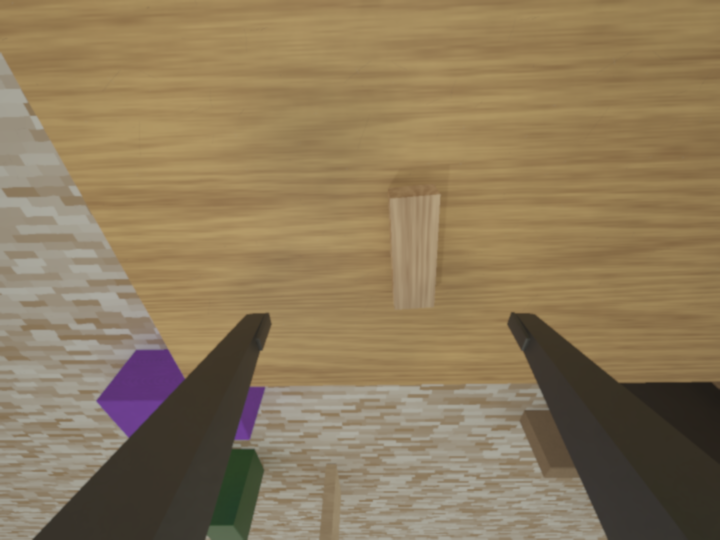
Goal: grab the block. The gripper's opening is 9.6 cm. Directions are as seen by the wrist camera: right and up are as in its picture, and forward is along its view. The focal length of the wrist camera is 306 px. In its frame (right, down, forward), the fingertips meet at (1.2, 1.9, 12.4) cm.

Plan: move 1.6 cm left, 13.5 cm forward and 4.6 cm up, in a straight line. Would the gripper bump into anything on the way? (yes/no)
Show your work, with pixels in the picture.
Path of the gripper's tip: (389, 317) to (354, 238)
Height above the table: 14.2 cm to 0.4 cm
After 12.6 cm, a finger hits the block at (419, 240).
Answer: yes

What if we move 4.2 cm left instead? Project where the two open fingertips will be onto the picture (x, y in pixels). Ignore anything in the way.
(168, 318) and (404, 317)

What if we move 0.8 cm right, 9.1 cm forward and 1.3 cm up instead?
(319, 279) and (456, 278)
